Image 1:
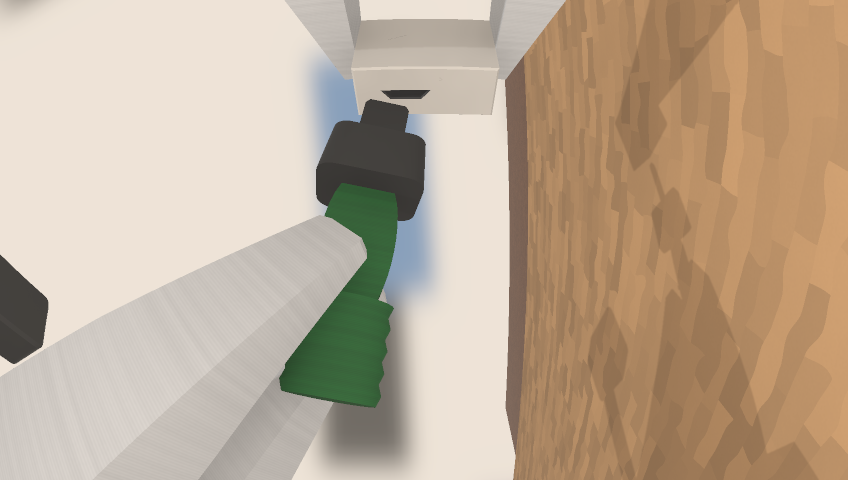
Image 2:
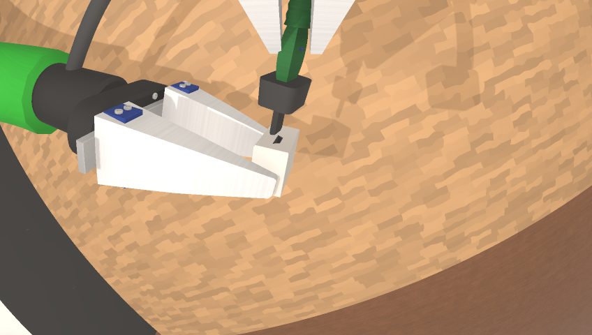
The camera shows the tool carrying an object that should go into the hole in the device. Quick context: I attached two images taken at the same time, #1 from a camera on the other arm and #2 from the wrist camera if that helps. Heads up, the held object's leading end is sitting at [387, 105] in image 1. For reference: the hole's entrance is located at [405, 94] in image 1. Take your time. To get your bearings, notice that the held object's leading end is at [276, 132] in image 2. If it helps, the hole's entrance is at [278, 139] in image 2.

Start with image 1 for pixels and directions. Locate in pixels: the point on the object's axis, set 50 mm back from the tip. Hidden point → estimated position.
[352, 262]
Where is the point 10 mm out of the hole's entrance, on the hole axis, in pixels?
[404, 117]
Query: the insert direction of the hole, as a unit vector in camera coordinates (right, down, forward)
[0.00, -0.89, 0.46]
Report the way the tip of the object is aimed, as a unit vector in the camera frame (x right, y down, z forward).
[0.11, -0.89, 0.43]
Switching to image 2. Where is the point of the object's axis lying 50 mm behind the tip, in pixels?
[294, 43]
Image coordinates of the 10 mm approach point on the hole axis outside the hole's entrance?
[281, 123]
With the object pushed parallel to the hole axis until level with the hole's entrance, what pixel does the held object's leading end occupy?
[274, 142]
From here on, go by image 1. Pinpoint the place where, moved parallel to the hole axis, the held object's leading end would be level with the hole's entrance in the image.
[389, 91]
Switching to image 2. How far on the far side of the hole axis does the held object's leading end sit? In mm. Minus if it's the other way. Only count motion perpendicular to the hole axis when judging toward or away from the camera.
-4.7
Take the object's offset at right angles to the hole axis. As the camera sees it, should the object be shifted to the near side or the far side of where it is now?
the far side
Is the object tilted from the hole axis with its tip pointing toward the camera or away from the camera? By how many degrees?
away, 6.7 deg
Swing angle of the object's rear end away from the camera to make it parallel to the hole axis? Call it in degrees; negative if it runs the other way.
6.7
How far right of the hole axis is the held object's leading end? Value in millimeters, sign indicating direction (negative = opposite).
-2.1
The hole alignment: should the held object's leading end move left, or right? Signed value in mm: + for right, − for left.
2.1
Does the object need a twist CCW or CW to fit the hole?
It needs a 12.7° twist CCW.
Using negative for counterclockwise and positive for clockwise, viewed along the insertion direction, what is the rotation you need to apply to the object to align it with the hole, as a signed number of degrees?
-12.7°
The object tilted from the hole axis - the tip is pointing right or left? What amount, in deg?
left, 1.0 deg
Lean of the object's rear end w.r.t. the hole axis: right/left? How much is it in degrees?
right, 1.0 deg
